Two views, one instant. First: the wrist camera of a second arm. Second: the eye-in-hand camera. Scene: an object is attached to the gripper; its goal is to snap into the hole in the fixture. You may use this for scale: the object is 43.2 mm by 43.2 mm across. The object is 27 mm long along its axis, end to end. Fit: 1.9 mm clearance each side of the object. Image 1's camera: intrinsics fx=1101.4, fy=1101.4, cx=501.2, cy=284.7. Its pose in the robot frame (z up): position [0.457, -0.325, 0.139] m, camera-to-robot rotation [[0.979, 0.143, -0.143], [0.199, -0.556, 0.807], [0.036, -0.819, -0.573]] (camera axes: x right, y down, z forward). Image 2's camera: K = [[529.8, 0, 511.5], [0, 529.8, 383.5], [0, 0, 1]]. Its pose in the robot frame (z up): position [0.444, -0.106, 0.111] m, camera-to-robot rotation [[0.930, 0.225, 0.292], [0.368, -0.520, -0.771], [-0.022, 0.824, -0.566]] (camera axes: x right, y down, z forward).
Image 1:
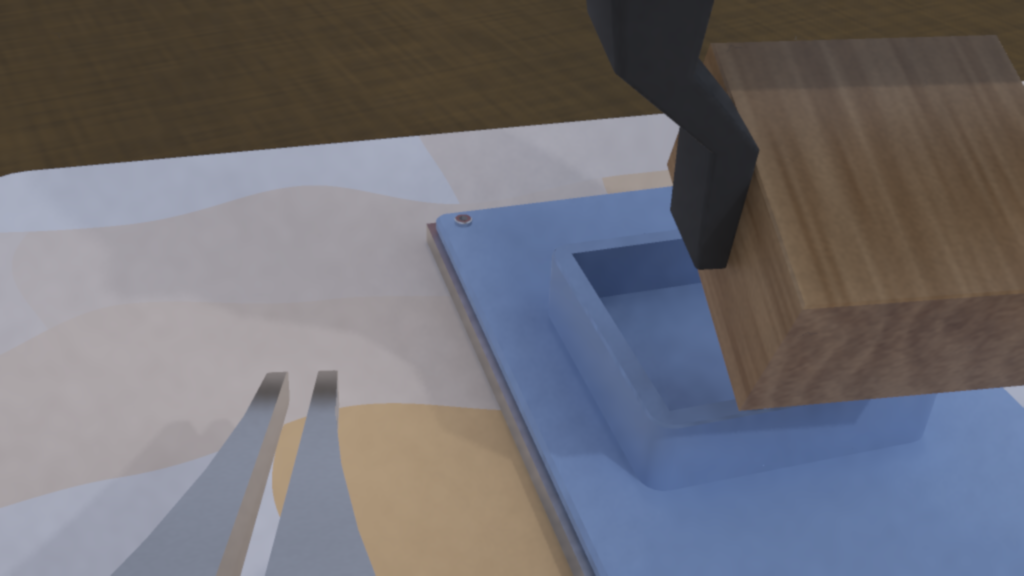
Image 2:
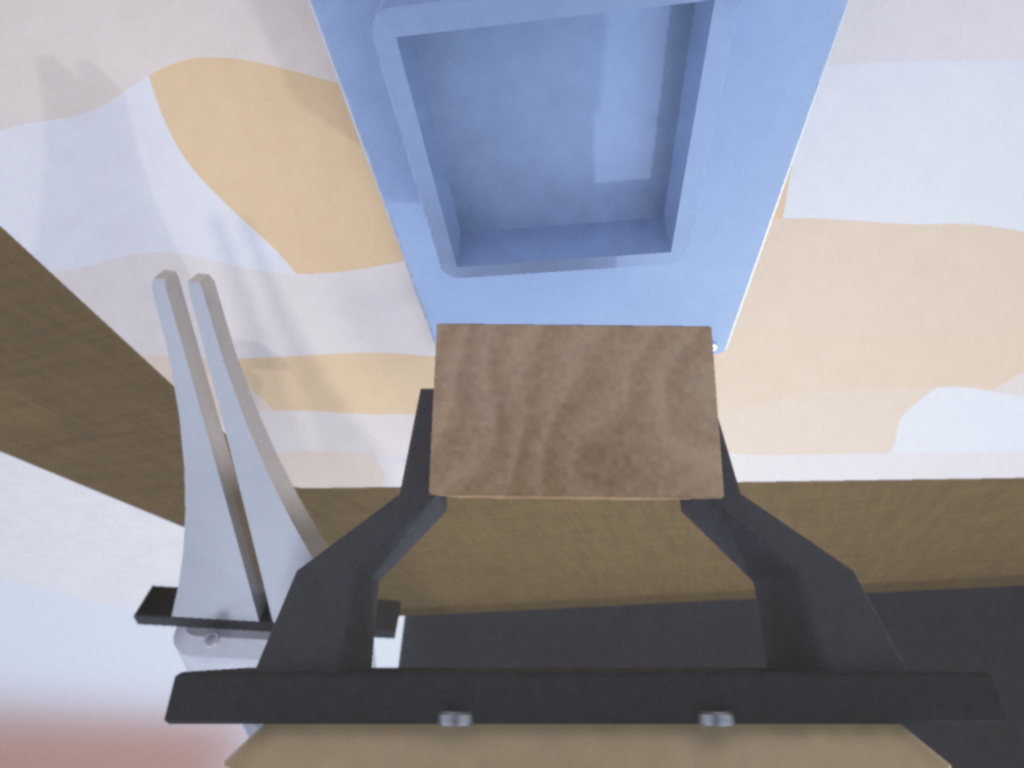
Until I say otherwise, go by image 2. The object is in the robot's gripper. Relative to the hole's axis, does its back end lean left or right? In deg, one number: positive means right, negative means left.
-2
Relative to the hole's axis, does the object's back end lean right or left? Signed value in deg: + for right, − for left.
-2
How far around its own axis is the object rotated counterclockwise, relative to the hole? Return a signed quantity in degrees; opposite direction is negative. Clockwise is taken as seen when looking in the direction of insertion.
-7
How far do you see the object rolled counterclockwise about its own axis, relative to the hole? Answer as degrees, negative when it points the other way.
-7
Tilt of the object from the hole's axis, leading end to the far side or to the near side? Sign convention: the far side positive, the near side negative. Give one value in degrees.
-22
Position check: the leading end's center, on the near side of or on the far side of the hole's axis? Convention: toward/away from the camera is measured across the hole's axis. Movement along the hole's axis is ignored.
far side
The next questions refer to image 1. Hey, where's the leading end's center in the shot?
(837, 270)
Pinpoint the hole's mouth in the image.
(736, 306)
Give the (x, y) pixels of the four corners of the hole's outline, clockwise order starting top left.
(571, 253), (788, 224), (922, 365), (669, 410)
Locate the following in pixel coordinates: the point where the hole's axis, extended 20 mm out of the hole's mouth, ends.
(754, 212)
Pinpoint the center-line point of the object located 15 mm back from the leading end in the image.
(876, 210)
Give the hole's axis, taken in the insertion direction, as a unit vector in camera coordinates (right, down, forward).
[-0.04, 0.82, 0.57]
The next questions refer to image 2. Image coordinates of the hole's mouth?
(557, 163)
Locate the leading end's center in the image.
(561, 360)
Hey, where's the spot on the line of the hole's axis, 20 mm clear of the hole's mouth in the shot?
(560, 235)
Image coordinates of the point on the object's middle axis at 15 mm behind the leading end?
(562, 435)
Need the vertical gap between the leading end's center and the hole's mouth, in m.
0.0254 m
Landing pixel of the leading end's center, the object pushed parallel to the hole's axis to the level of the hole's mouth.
(558, 269)
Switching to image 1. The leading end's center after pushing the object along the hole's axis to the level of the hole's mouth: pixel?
(804, 399)
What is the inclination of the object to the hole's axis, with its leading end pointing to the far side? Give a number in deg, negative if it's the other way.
19
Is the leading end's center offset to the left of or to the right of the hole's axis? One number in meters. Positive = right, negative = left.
0.0145
